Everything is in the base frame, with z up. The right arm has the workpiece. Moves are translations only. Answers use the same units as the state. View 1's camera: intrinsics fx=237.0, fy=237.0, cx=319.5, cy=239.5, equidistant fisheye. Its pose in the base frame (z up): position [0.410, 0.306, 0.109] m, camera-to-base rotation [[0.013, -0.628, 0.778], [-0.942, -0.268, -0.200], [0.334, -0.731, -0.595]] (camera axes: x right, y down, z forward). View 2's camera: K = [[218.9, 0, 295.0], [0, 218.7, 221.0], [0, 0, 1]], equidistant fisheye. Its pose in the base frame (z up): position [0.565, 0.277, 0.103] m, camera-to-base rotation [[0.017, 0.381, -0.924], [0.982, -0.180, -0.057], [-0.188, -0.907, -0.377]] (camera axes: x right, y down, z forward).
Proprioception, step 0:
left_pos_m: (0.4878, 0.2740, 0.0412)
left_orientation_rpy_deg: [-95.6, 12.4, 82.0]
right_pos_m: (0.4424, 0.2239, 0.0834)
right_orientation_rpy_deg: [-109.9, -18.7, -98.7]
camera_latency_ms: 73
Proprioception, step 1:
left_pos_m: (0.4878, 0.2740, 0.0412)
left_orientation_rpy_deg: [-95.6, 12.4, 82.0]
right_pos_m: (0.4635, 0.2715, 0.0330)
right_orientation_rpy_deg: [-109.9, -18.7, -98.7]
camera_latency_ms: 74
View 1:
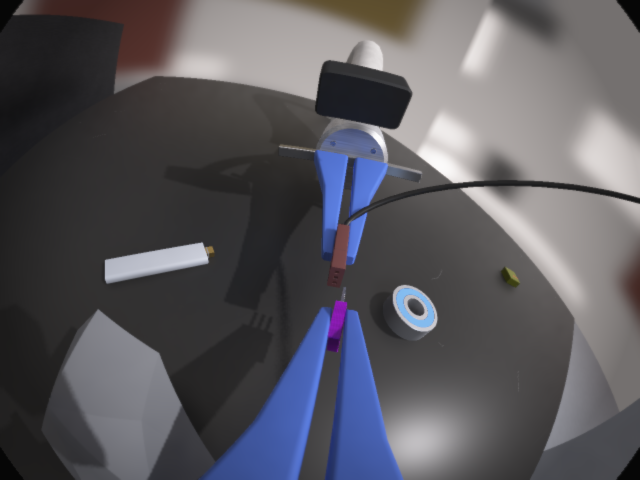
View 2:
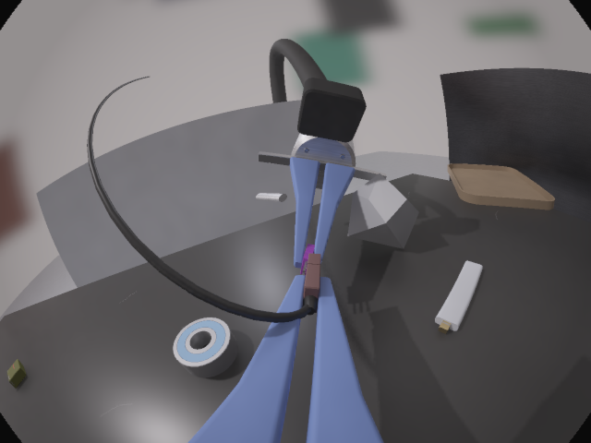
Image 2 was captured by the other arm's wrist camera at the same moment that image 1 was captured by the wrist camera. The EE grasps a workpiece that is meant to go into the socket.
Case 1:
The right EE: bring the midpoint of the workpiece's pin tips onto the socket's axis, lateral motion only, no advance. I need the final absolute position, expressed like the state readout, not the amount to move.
(0.4637, 0.2785, 0.0398)

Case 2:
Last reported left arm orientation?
[-95.6, 12.4, 82.0]

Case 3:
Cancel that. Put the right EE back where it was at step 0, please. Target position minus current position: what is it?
(-0.0211, -0.0476, 0.0504)
